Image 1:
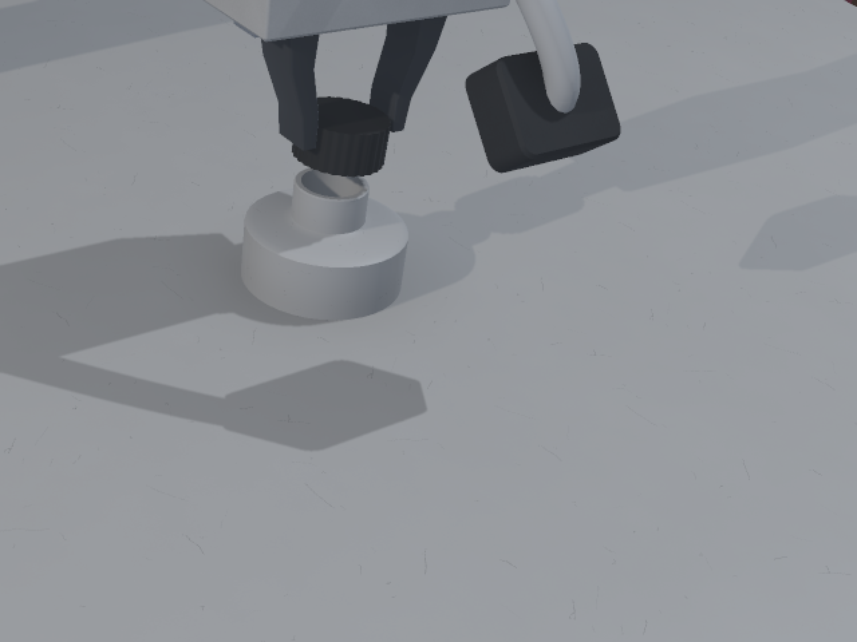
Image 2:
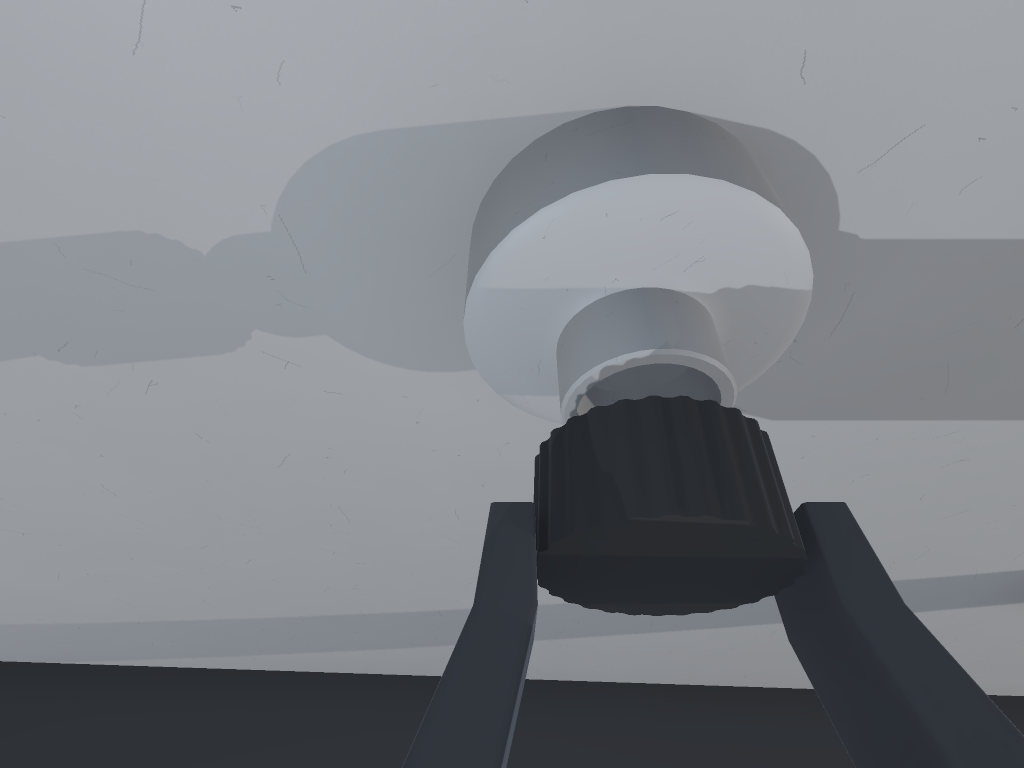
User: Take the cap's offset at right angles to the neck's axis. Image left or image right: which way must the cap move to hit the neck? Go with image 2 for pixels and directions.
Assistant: Image right
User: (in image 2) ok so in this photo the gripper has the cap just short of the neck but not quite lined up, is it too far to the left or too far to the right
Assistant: too far to the left
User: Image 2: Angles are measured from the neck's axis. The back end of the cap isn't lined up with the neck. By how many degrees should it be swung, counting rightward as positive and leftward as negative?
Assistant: +3°
